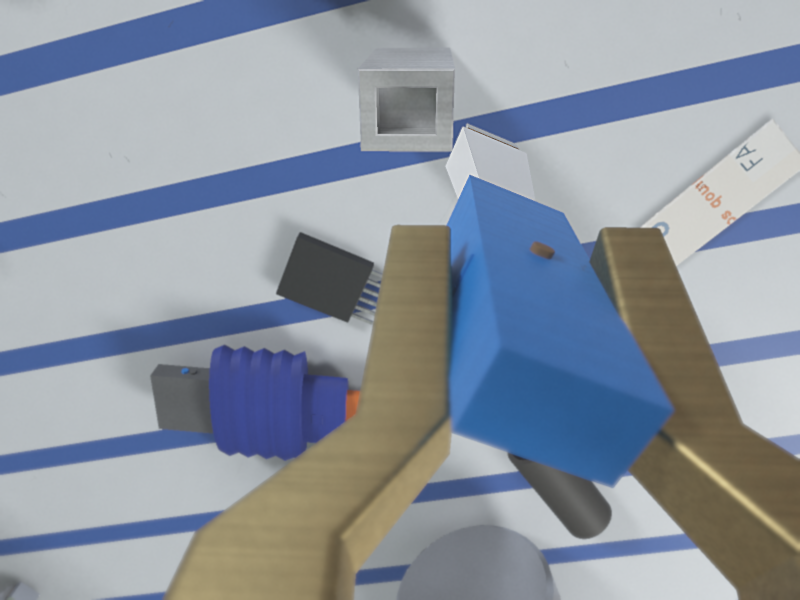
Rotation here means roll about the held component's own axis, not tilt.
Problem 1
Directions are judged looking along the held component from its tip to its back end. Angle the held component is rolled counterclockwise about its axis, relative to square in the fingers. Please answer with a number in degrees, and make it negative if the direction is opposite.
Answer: 22
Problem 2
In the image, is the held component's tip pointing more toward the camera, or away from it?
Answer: away
